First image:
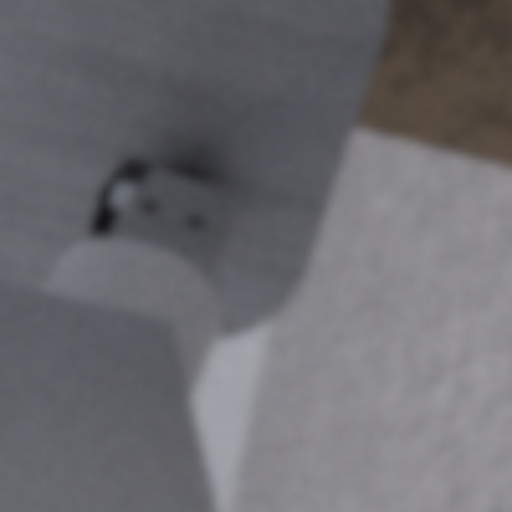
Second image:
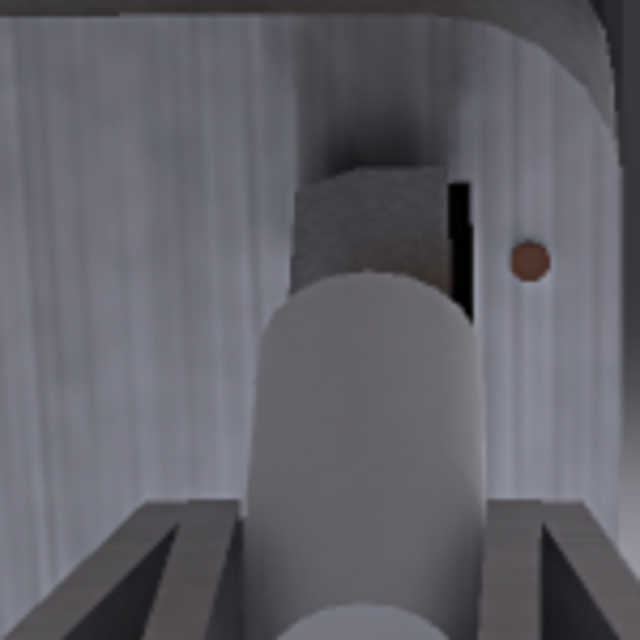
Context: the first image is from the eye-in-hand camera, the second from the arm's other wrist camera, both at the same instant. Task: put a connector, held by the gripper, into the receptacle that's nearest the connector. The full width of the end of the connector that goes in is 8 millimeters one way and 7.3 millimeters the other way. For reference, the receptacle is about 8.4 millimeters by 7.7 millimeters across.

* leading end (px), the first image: (179,216)
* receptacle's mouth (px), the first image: (151,209)
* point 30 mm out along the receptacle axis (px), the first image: (105,447)
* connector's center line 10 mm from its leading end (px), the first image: (145,285)
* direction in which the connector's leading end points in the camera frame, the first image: [0.21, -0.38, 0.90]
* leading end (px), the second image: (373,236)
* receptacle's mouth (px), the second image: (395,260)
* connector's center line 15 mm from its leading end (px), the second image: (369,419)
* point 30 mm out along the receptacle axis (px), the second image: (363,571)
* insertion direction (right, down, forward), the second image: [-0.01, -0.35, 0.94]
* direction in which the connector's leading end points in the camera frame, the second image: [-0.04, -0.49, 0.87]
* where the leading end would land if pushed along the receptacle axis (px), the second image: (375,222)
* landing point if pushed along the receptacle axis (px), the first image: (180,205)
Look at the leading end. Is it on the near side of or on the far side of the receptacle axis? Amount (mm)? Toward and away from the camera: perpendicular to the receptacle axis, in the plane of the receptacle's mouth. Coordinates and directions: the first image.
near side, 0.8 mm
